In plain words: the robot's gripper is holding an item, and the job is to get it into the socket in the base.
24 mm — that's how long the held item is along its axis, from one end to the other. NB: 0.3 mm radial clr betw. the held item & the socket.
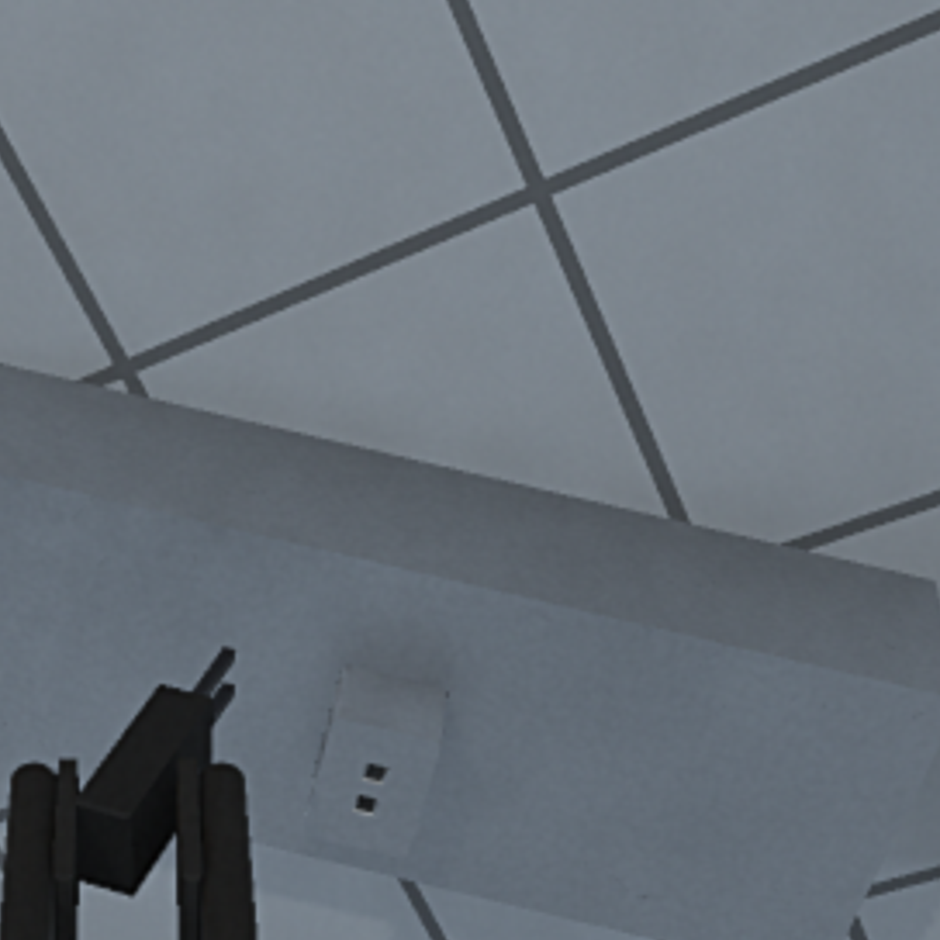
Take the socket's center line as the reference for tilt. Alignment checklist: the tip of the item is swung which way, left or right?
right
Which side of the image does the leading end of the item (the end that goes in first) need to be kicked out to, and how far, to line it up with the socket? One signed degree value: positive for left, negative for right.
14°
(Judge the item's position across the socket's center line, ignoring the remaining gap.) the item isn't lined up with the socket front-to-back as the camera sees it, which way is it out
forward, toward the camera
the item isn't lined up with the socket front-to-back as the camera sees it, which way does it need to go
back, away from the camera
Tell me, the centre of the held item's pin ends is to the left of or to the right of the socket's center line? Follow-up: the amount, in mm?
Left, 13.5 mm
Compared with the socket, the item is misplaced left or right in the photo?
Left
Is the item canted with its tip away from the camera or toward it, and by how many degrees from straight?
Tip toward the camera, 5°
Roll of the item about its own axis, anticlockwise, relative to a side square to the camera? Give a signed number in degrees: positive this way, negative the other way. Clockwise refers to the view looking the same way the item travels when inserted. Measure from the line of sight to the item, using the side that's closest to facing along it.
+27
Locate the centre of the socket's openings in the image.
(370, 789)
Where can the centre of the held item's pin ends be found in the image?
(229, 670)
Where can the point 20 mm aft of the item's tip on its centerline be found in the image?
(125, 818)
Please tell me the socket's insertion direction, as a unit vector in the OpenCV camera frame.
[0.18, -0.59, 0.79]
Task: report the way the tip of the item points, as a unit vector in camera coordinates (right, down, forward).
[0.42, -0.59, 0.69]
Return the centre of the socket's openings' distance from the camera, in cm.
18.9 cm
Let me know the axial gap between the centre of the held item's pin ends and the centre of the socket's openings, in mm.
7.4 mm
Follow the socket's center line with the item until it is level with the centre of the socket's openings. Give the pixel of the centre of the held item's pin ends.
(242, 623)
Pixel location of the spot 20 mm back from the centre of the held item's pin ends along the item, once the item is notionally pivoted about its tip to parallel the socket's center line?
(190, 817)
